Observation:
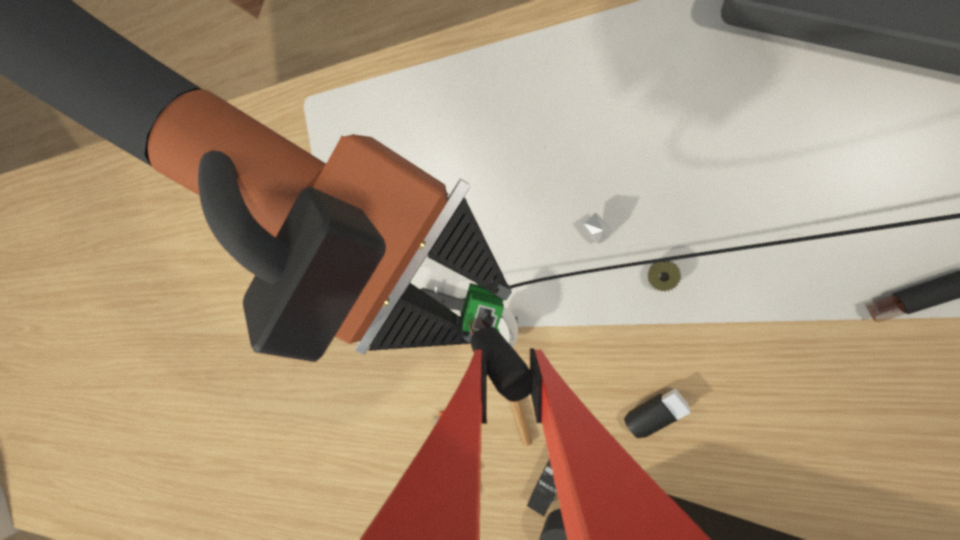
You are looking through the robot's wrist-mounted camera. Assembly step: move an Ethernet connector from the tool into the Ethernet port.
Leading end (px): (477, 329)
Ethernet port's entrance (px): (483, 318)
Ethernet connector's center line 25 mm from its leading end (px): (492, 350)
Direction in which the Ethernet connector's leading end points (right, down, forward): [-0.27, -0.25, 0.93]
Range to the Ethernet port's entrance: 22.7 cm
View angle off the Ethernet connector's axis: 27°
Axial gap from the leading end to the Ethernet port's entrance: 15.4 mm
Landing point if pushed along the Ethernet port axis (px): (476, 317)

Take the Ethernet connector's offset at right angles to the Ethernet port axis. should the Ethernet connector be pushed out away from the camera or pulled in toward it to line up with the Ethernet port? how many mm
pushed out away from the camera, 1.0 mm

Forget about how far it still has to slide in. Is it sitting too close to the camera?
Yes

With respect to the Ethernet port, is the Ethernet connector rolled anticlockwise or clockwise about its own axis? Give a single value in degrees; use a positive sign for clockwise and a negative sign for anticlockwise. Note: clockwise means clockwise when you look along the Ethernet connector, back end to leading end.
-33

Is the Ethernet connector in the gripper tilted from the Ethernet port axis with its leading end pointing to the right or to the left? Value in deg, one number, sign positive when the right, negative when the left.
-14

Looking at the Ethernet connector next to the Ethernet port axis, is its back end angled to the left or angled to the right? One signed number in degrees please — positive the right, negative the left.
14
